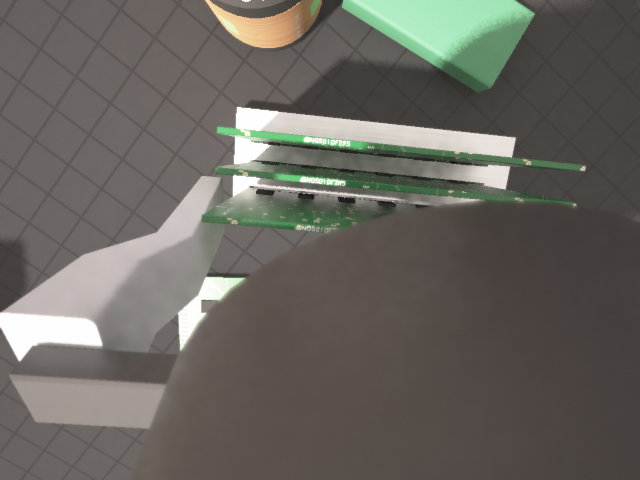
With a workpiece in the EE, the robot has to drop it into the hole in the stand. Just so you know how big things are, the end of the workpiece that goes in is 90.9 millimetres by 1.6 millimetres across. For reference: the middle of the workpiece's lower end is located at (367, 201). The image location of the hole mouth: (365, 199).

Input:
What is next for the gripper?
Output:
It's lined up and straight, so slide it straight in.
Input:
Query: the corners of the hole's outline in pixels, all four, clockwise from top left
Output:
(254, 186), (473, 207), (473, 212), (253, 191)
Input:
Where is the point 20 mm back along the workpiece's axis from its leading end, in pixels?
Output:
(376, 209)
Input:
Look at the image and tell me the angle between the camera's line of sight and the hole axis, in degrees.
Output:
11
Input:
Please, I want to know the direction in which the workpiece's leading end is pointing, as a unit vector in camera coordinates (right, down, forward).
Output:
[-0.04, -0.22, 0.97]
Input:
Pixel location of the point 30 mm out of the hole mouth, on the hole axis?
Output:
(378, 211)
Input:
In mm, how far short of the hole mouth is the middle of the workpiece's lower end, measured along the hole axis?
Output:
Unclear from nearly end-on: roughly 0 to 11 mm. A look from the side would help.
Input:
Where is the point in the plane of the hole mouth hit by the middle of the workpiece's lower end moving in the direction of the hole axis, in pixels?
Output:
(365, 199)
